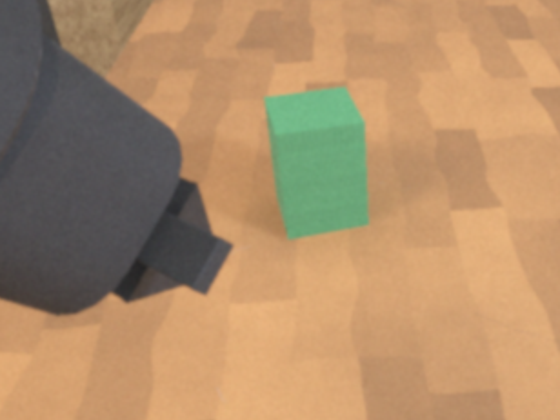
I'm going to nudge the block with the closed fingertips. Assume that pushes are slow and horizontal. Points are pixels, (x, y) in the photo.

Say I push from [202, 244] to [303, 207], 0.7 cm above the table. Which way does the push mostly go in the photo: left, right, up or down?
right

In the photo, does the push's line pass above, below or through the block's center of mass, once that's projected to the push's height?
Through it

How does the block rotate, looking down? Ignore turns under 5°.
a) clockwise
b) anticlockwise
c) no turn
c
